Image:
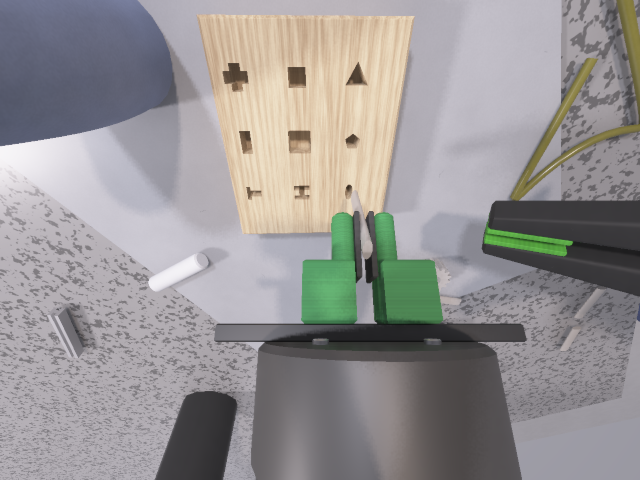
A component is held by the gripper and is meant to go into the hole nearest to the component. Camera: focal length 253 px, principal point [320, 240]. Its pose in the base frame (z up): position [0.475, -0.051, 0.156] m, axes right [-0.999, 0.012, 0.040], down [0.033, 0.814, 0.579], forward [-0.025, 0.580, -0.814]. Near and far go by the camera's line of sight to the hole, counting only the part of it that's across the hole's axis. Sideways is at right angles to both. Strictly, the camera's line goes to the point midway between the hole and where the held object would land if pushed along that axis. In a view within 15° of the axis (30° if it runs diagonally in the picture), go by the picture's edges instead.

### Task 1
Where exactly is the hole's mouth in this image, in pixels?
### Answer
[348, 192]

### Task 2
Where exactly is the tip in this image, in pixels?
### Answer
[354, 198]

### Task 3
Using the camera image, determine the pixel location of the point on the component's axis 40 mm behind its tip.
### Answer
[366, 246]

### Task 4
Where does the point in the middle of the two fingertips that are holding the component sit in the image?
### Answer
[361, 218]

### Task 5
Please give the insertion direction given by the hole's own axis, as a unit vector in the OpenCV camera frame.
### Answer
[-0.04, -0.58, 0.81]

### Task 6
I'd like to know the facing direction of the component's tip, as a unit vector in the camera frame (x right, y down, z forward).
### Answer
[0.00, -0.58, 0.81]

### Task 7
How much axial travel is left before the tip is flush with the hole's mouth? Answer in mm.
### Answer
21 mm

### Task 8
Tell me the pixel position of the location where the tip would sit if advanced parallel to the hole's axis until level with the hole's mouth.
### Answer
[348, 181]

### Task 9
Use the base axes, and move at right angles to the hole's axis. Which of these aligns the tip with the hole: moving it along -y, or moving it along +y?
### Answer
+y

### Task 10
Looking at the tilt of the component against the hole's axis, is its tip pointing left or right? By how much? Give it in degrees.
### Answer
Right, 2°

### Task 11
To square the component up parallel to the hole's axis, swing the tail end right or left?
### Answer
Right

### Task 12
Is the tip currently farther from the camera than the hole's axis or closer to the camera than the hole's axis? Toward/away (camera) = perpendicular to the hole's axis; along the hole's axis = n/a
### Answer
Closer

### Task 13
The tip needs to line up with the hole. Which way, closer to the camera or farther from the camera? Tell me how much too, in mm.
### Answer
Farther, 6 mm

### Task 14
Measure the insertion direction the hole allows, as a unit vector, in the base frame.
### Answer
[0.00, 0.00, -1.00]

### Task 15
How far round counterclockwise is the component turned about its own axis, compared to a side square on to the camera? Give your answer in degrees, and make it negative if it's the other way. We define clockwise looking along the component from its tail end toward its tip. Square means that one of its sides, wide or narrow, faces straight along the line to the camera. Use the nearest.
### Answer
-17

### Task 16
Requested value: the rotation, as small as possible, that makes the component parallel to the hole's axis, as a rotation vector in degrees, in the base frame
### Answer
[0, -2, 0]

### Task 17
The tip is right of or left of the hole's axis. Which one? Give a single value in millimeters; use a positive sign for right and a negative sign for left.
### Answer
2

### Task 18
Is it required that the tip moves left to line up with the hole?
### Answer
Yes

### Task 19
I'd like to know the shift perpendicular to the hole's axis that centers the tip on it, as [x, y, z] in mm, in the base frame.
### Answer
[-0.3, 6.6, 0.0]
